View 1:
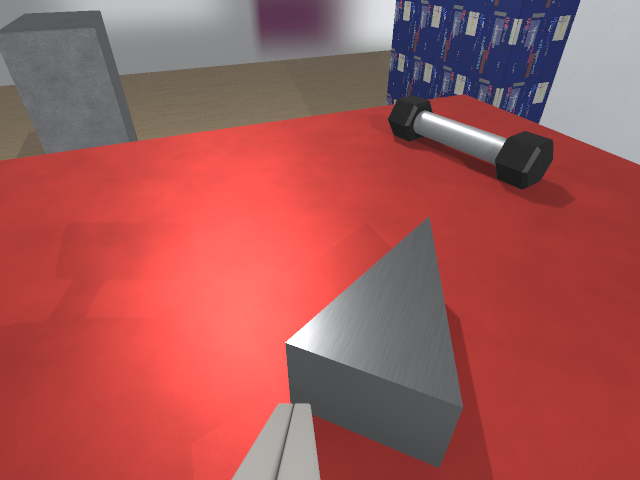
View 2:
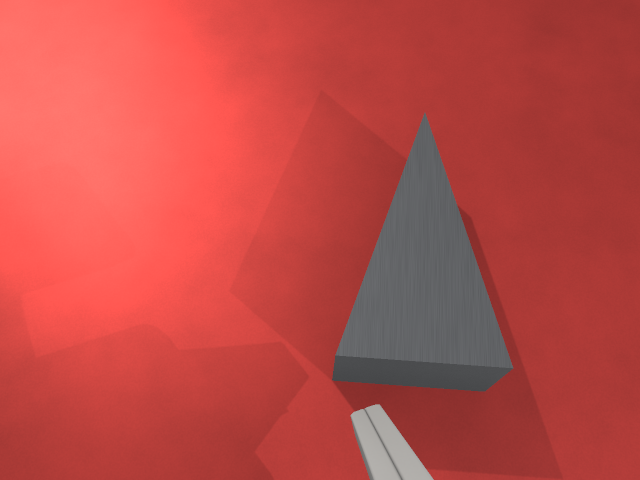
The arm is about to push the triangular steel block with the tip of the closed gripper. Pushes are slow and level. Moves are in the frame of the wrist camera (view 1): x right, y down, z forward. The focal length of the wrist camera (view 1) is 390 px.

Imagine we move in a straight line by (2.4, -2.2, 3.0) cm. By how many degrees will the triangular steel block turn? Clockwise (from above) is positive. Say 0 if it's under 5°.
9

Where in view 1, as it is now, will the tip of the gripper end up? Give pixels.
(353, 333)

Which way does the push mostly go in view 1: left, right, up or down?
up

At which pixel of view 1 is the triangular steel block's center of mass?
(389, 336)

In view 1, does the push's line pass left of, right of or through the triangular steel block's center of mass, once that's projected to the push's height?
Left of it

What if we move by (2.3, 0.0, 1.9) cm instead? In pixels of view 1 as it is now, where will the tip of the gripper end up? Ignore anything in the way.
(356, 397)

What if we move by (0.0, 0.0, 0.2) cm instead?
(294, 416)

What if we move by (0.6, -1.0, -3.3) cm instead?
(309, 436)

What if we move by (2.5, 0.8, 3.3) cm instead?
(357, 402)

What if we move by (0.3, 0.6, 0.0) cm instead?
(302, 435)

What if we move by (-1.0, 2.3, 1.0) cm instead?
(269, 466)

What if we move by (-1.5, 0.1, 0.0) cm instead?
(251, 421)
